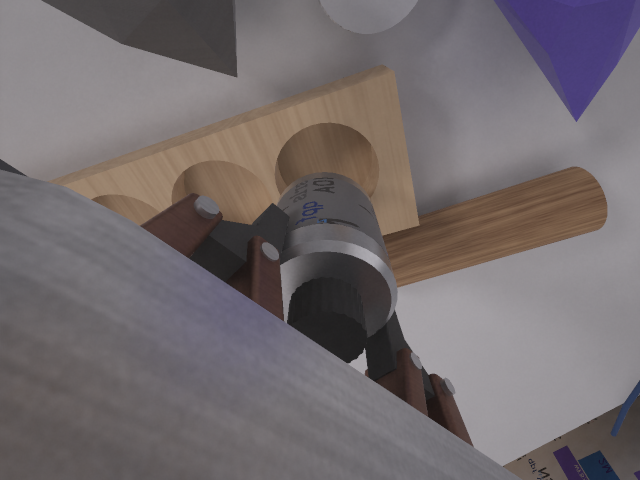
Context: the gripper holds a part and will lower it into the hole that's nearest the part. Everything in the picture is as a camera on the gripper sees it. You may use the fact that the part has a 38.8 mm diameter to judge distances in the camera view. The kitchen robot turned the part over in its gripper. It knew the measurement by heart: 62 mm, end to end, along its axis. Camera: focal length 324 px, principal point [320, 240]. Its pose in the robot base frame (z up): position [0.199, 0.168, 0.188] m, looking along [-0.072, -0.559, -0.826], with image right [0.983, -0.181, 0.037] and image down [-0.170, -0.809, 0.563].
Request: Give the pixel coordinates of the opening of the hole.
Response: [327, 176]

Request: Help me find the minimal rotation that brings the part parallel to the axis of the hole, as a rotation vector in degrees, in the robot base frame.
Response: [3, 2, 0]

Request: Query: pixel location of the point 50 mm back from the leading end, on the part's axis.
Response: [325, 305]

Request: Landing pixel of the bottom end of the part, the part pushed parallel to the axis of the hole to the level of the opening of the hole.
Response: [322, 199]

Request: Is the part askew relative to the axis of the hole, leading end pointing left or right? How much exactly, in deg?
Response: right, 2°

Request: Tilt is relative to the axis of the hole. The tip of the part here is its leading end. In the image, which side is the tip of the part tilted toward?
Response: Right

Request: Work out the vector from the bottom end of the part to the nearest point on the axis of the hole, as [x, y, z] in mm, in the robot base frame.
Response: [3.8, 10.2, 0.0]

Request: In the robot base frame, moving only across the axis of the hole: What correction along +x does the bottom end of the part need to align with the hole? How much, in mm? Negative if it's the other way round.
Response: 4

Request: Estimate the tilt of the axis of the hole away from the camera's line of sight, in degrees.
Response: 23°

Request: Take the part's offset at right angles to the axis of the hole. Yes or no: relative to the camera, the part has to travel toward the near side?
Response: Yes

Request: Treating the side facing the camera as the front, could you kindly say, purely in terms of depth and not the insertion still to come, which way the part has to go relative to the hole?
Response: Toward the front

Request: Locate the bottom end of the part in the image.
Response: [324, 217]

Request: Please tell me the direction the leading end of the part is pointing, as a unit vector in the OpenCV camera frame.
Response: [0.00, -0.53, 0.85]

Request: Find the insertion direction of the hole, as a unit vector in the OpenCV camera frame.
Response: [-0.04, -0.56, 0.83]

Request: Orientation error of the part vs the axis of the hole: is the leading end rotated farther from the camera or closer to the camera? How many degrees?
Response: farther, 3°

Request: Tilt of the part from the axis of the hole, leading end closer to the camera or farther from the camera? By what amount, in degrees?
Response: farther, 3°
